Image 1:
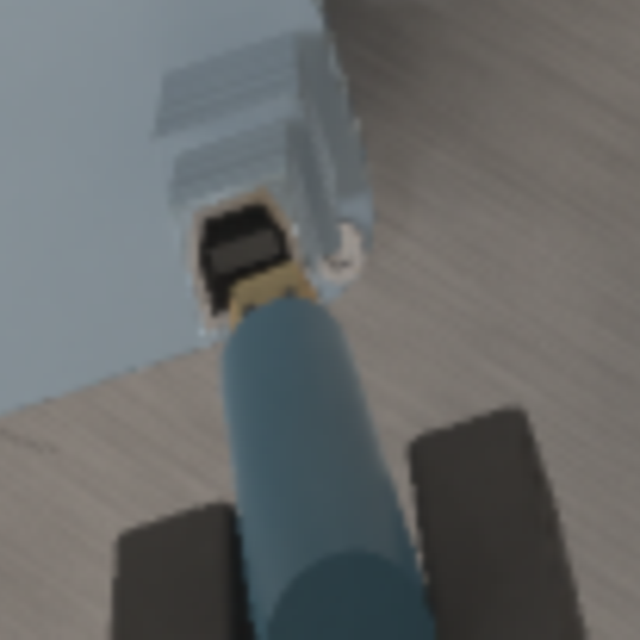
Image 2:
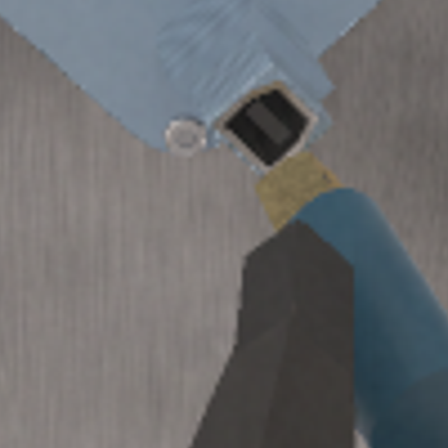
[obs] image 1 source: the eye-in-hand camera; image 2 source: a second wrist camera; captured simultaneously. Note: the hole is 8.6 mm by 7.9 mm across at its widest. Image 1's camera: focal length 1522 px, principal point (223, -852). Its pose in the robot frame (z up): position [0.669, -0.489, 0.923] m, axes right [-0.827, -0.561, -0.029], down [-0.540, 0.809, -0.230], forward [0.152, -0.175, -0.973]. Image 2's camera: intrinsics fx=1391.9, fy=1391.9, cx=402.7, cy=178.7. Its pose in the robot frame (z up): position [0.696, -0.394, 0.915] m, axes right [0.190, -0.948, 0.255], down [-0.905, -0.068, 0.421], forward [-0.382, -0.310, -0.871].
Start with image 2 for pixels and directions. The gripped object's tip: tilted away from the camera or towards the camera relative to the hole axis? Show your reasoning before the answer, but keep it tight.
Tip at (298, 183)
30 mm back along its center line: (380, 329)
If it were straight, that would be at (356, 313)
The difference has a component of 25.0 px away from the camera
At about 8.48 px/mm, that's 25.0 / 8.48 = 2.9 mm
Its tail end leans asin(2.9 / 30) = 6° that way, so its tip points towards the camera
So: Towards
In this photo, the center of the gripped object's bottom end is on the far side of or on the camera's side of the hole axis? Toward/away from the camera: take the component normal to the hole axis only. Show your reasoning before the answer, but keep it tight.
Image 2: tip at (298, 183), hole at (269, 125)
Image 1: tip at (275, 318), hole at (244, 255)
Let g be the gap along the axis, d the offset away from image 2's camera, and s the offset to the right in image 2
s ≈ 0.3 mm
In image 2 it looks 7.5 mm out along the axis: 0.42 g + 0.91 d = 7.5
In image 1 it looks 2.9 mm across the axis (right is positive): 1.0 d + 0.02 s = 2.9
Solving: g = 11.6 mm, d = 2.9 mm
So: Far side
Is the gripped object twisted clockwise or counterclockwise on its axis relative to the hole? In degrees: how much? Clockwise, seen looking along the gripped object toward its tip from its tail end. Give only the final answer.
1° counterclockwise
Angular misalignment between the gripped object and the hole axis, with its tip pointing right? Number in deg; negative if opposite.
-3
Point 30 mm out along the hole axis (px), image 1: (238, 446)
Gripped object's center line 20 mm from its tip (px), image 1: (304, 443)
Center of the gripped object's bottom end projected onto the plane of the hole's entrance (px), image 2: (280, 143)
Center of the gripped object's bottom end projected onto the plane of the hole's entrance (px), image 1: (275, 254)
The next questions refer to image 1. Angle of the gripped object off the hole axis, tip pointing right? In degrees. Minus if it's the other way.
-6
